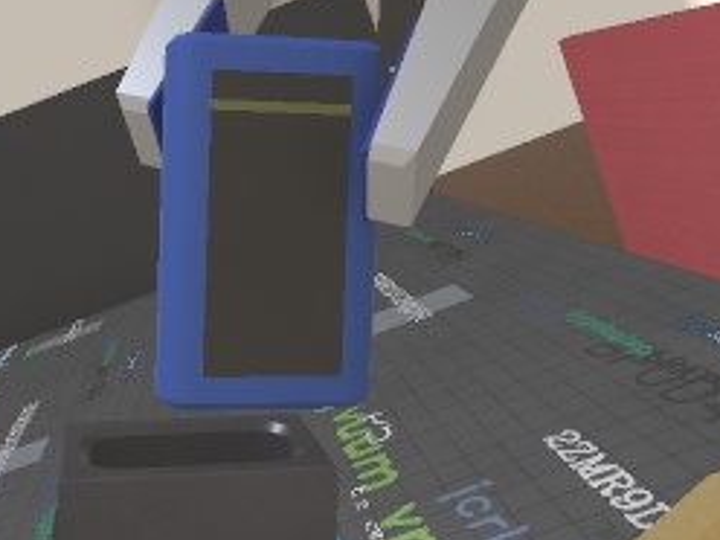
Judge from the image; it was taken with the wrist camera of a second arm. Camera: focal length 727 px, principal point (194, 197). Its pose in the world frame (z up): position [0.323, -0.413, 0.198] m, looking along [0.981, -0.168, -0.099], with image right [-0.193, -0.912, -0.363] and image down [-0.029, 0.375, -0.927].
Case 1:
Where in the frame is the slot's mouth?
(192, 442)
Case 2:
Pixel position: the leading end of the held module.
(262, 399)
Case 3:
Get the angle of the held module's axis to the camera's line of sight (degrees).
72°
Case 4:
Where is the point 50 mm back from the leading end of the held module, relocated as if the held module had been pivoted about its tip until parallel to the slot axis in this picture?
(270, 47)
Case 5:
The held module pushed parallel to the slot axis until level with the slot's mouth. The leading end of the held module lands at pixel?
(260, 456)
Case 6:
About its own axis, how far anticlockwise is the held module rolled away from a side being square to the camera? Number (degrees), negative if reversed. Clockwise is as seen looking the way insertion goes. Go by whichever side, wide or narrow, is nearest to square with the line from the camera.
13
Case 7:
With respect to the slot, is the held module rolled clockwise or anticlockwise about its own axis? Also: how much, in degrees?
clockwise, 1°
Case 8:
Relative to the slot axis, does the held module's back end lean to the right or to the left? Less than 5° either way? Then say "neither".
neither
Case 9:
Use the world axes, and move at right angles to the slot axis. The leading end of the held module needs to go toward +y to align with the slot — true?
yes
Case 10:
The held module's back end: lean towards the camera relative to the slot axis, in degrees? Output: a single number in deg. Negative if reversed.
-3
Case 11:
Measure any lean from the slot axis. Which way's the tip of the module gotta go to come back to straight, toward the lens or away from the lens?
Away
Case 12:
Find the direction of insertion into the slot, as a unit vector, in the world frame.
[0.07, 0.37, -0.93]
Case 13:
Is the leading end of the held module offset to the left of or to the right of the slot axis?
right
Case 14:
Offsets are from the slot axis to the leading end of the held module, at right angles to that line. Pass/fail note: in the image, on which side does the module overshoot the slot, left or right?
Right
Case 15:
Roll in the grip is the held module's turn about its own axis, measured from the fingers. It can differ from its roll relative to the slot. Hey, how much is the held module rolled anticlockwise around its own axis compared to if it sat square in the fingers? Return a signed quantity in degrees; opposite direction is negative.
31
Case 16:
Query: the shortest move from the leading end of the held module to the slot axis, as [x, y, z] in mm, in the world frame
[6.3, 8.1, 3.7]
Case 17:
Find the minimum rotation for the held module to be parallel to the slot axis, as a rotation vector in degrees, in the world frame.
[-2, -3, -1]
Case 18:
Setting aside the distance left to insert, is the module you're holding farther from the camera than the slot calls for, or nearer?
Nearer
